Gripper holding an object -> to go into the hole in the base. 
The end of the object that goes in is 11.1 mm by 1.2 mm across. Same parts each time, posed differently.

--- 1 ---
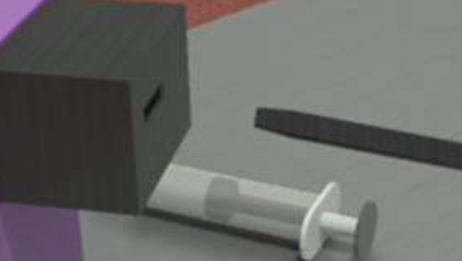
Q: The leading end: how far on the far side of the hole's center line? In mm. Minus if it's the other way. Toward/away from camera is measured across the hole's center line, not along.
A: 1.9
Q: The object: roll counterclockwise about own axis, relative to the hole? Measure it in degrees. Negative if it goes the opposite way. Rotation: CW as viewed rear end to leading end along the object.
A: -1
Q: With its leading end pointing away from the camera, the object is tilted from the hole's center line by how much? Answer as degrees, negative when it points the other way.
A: -12
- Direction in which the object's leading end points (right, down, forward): [-0.98, -0.19, -0.04]
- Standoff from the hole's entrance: 22.6 mm

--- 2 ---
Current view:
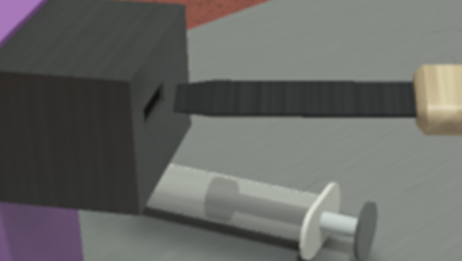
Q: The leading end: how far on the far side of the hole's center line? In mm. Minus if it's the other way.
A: -1.0
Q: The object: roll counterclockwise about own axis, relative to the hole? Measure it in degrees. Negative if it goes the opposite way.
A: 15
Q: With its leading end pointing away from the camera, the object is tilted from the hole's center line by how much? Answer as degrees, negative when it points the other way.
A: -9
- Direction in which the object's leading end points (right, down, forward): [-1.00, -0.01, 0.02]
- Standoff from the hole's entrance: 4.9 mm

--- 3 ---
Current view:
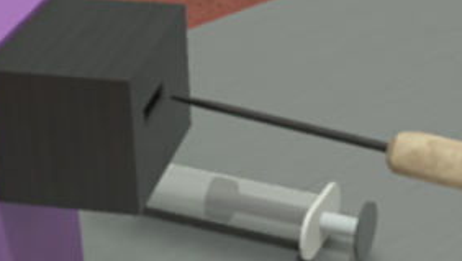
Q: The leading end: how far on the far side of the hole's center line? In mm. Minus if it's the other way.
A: 3.9
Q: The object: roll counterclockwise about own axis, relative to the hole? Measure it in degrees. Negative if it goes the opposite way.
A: -25
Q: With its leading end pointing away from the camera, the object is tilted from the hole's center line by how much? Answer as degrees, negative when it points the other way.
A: 15
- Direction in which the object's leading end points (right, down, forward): [-0.89, -0.21, 0.41]
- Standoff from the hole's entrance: 4.7 mm

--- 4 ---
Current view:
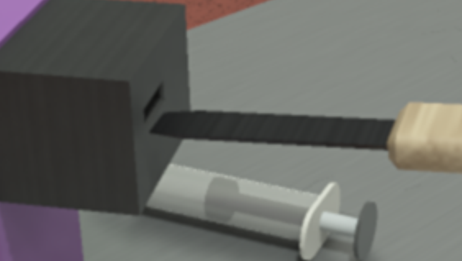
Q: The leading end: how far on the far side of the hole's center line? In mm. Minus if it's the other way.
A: -3.5
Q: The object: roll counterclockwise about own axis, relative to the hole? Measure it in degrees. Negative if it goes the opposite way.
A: 2
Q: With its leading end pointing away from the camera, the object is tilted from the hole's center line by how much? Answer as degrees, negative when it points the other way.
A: 7
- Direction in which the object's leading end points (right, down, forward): [-0.96, -0.05, 0.28]
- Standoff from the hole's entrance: 1.9 mm

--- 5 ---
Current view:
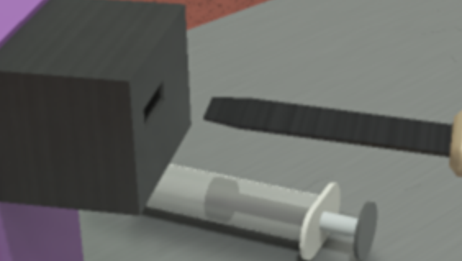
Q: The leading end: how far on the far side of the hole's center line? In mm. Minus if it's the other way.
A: -3.9
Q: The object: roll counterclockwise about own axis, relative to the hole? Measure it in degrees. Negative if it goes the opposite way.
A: 5
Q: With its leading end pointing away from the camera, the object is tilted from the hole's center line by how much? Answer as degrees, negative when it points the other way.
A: -3
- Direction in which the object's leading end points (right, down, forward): [-0.98, -0.13, 0.12]
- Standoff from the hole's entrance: 13.1 mm

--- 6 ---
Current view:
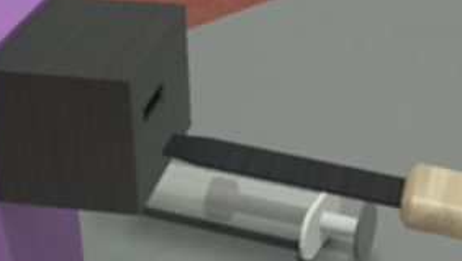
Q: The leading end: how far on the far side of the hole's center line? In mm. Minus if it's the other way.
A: -1.6
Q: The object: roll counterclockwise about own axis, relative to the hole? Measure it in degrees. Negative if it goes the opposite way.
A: 0
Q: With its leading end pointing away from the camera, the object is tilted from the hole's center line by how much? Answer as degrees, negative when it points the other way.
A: -3
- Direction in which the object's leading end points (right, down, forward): [-0.97, -0.20, 0.11]
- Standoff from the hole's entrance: 4.2 mm

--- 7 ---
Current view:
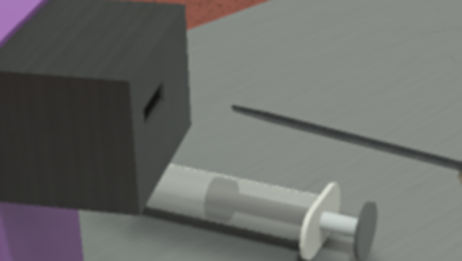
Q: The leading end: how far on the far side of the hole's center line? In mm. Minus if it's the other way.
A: 3.0
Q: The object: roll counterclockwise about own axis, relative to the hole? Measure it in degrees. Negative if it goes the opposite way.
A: -34
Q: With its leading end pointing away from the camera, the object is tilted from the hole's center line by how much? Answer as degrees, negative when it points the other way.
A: -8
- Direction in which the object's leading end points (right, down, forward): [-0.97, -0.25, 0.03]
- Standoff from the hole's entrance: 17.1 mm
